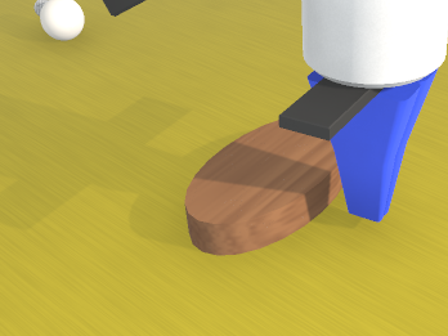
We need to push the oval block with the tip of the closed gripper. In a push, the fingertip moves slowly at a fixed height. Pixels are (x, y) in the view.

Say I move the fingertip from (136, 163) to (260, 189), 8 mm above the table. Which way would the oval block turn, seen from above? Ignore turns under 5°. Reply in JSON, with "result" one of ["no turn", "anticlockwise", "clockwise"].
{"result": "anticlockwise"}
